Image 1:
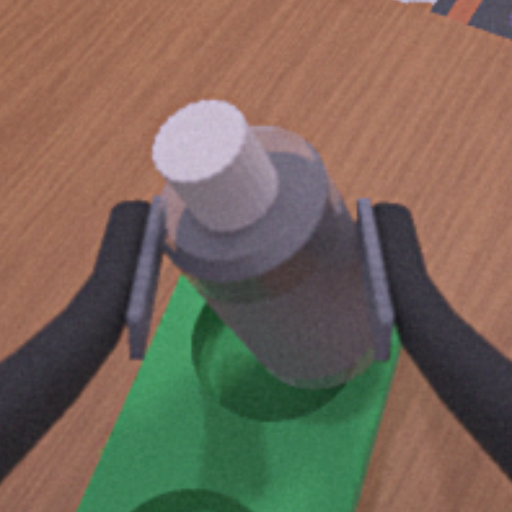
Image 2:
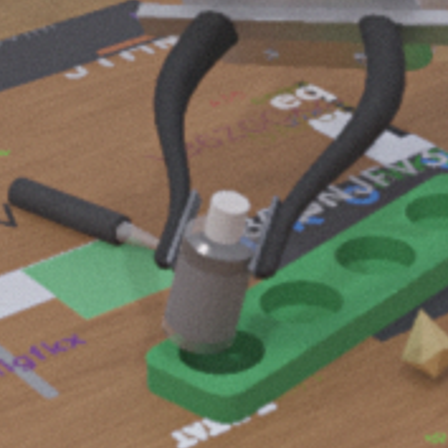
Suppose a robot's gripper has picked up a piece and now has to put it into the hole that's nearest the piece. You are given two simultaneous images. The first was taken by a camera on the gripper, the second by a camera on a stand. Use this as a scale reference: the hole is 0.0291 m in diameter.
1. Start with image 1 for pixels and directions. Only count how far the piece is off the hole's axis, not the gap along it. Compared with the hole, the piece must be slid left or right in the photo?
Left
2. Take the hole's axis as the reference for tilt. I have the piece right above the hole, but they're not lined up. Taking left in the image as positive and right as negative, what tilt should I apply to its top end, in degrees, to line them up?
-14.5°
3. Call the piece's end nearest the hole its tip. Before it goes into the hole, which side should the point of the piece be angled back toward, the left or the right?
It should be angled back toward the left.
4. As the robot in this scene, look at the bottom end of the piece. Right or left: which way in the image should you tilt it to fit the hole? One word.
left
